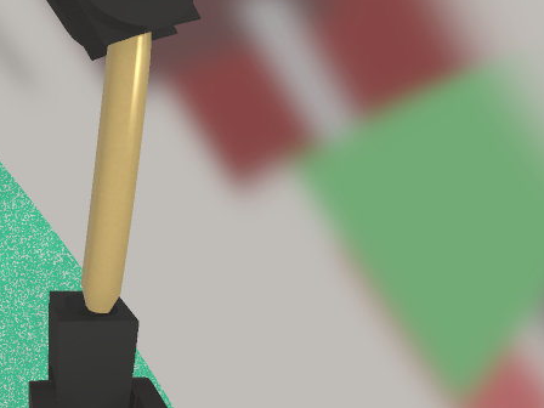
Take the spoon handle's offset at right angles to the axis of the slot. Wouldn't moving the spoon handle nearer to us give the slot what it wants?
No
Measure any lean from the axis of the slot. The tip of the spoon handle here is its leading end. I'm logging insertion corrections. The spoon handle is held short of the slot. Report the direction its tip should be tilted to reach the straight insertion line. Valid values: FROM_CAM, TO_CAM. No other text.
FROM_CAM
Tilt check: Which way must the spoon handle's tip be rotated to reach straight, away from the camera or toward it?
The tip must be rotated 4° away from the camera.
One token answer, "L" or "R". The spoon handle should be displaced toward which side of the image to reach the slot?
L
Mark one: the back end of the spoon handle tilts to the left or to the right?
right
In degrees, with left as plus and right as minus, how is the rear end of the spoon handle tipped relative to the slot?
-4°
